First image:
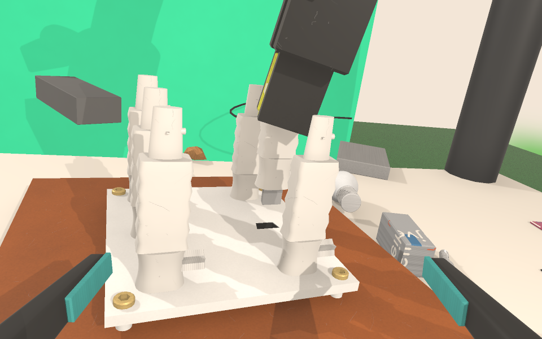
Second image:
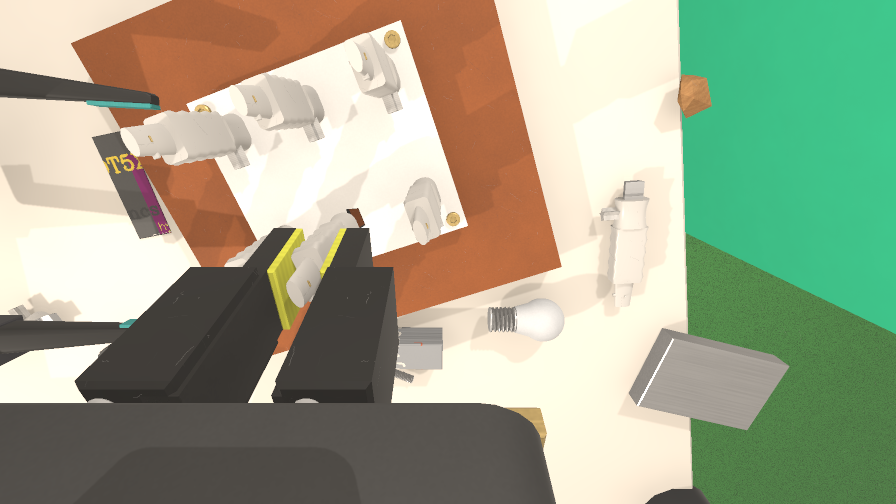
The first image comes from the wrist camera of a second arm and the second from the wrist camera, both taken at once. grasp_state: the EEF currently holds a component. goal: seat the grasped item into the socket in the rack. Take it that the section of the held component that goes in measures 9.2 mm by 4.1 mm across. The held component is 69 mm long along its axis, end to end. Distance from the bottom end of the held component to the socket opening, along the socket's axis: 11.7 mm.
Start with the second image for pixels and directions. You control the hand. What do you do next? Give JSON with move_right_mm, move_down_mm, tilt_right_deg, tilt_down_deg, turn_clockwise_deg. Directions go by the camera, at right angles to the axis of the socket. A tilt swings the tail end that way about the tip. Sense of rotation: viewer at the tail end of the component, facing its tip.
{"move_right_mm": 0.0, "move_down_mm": -0.1, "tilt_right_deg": 0, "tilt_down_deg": 0, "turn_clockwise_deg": 0}
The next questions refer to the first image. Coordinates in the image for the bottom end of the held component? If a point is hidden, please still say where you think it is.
(269, 202)
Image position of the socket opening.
(266, 225)
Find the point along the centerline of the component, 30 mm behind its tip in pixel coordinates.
(278, 140)
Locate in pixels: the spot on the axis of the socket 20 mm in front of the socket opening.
(271, 186)
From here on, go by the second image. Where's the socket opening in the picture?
(356, 218)
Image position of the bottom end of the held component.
(350, 225)
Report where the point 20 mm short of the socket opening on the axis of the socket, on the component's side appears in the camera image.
(346, 230)
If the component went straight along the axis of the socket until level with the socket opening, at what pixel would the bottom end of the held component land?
(356, 218)
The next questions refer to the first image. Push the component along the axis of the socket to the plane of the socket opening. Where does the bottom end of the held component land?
(266, 225)
